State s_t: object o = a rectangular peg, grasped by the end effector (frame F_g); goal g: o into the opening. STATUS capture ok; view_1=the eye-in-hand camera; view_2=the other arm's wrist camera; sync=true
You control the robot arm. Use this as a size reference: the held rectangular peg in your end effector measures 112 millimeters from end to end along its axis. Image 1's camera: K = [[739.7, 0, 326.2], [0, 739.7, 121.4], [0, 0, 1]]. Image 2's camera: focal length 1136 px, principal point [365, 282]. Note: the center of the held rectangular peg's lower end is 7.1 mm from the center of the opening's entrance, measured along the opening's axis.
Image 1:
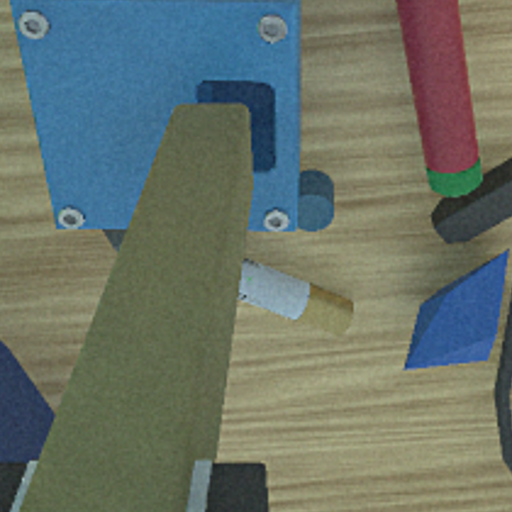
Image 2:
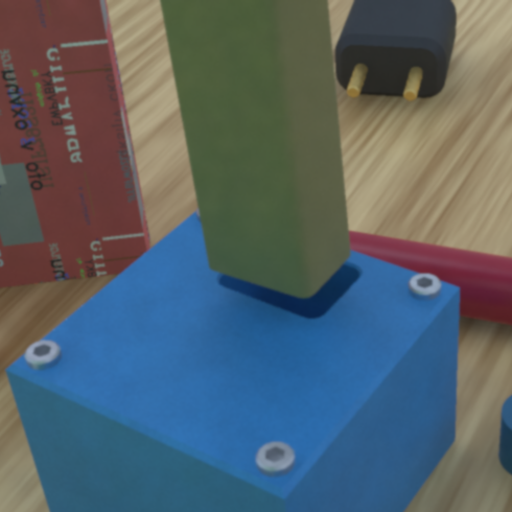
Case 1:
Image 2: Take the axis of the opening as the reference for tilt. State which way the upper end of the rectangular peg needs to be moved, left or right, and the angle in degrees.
Right, 2 degrees
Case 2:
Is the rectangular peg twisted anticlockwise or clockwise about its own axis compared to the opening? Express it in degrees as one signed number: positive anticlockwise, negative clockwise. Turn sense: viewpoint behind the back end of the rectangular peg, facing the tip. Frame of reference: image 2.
1
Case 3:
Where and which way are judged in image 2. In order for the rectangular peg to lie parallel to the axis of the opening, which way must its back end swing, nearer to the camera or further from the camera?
Nearer
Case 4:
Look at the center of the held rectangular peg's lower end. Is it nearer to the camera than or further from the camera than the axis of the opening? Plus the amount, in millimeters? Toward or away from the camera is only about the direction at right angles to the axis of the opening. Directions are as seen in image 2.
4.7 mm nearer
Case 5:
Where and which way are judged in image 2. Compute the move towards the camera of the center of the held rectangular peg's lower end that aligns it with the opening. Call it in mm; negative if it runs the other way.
-4.7
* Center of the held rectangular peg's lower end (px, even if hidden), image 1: [214, 149]
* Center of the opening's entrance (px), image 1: [236, 129]
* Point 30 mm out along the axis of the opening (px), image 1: [222, 199]
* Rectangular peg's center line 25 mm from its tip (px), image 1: [200, 205]
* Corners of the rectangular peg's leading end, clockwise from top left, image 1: [176, 105], [245, 105], [250, 189], [185, 190]
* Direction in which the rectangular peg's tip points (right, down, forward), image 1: [-0.02, -0.46, 0.89]
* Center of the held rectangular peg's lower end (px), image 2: [280, 263]
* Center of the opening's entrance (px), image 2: [289, 275]
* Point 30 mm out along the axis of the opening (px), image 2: [278, 156]
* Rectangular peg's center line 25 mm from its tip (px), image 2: [266, 158]
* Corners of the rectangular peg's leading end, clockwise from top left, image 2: [210, 270], [255, 228], [349, 255], [307, 300]
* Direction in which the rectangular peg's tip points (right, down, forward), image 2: [0.06, 0.80, 0.60]
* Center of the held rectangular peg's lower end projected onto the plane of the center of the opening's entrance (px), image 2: [282, 289]
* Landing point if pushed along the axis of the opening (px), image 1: [218, 134]
